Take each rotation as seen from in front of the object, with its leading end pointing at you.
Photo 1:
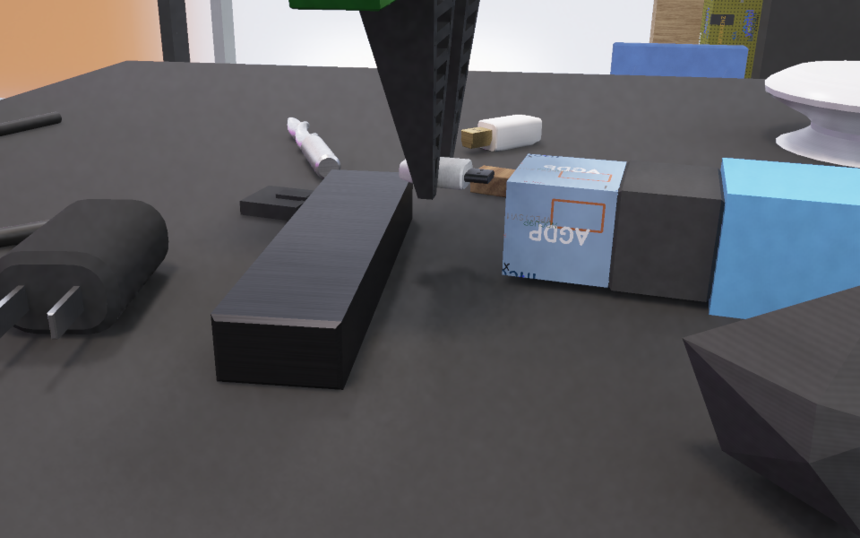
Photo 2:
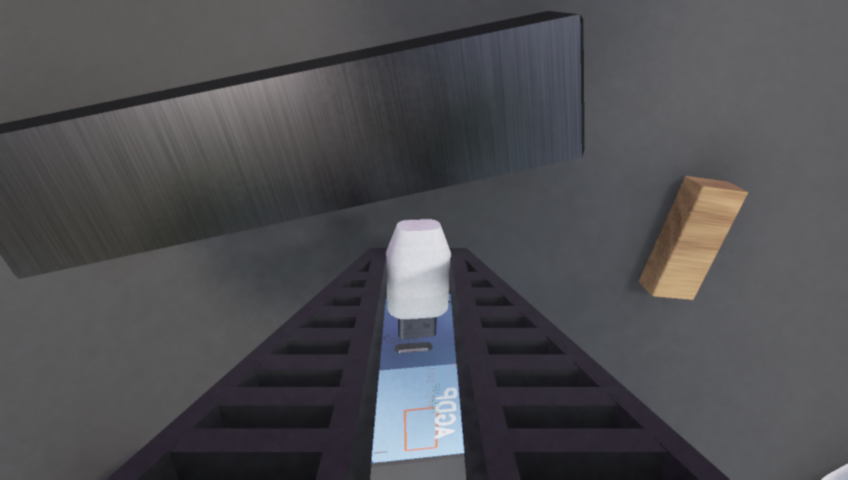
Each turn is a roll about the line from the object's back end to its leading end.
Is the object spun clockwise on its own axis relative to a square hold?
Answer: Yes
